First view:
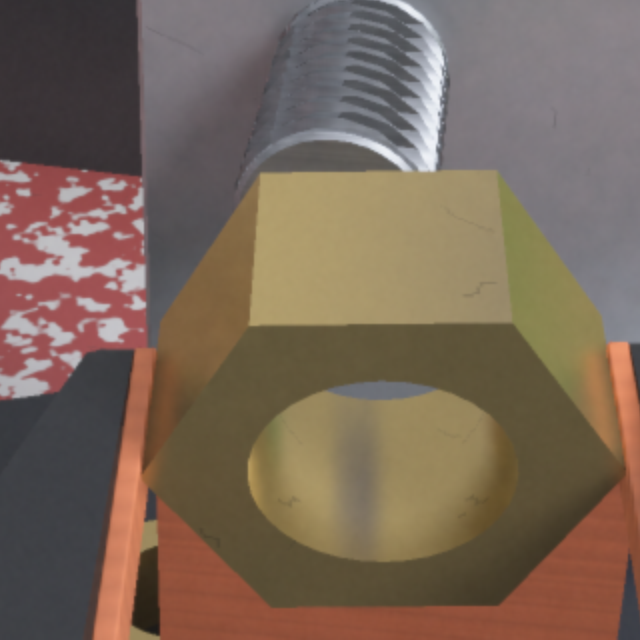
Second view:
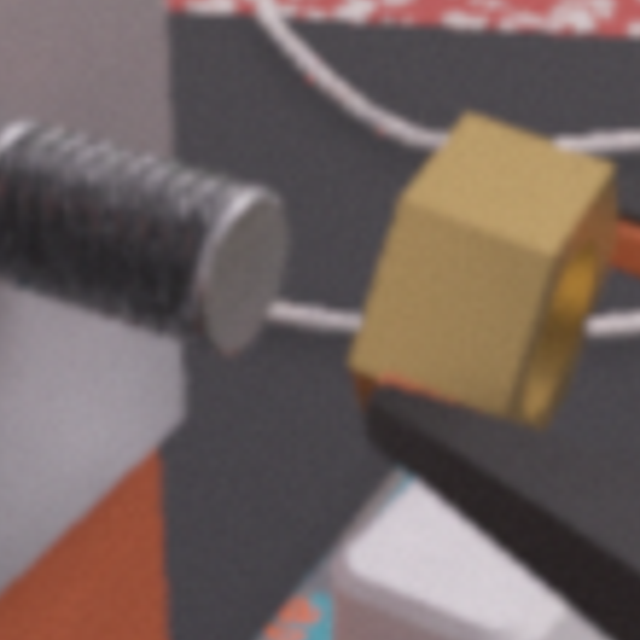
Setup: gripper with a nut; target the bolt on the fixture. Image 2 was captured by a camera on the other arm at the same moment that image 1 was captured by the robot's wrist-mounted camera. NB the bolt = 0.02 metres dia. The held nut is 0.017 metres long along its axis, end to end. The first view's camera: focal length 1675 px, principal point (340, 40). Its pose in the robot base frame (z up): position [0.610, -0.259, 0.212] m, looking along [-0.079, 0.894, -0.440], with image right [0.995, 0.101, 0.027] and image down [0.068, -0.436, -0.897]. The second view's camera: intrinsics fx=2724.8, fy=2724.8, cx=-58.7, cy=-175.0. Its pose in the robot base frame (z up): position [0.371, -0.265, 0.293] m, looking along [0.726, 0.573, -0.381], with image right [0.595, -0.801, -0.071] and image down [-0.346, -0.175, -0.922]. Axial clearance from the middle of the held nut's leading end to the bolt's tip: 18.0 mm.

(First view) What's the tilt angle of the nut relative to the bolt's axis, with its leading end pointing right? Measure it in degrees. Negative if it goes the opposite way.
-6
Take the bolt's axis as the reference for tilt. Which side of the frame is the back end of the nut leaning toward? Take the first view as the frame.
Right
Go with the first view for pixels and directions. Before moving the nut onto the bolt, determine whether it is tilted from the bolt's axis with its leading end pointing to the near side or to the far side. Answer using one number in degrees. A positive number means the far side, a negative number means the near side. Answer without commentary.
-9
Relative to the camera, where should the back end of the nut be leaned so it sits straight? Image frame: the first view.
Toward the camera
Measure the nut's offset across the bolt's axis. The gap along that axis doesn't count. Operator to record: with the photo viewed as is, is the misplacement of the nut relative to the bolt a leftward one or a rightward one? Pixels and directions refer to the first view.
Rightward
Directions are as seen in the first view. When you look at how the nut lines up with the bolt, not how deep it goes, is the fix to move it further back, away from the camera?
Yes
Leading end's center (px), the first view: (380, 315)
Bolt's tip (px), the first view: (332, 223)
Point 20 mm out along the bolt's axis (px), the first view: (306, 350)
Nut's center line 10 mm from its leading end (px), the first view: (381, 405)
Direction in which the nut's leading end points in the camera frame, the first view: [0.01, -0.58, 0.82]
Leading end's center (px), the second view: (415, 271)
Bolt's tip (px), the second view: (246, 273)
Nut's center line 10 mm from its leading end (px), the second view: (500, 304)
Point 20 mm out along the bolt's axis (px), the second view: (405, 323)
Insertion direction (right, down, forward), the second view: [-0.80, -0.18, 0.57]
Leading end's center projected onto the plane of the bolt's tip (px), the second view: (273, 229)
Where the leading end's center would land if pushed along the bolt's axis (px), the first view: (395, 203)
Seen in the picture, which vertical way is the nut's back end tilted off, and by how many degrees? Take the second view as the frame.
Down, 4°
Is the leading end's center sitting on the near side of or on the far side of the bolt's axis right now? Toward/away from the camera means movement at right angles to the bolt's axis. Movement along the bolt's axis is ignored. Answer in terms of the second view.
Far side
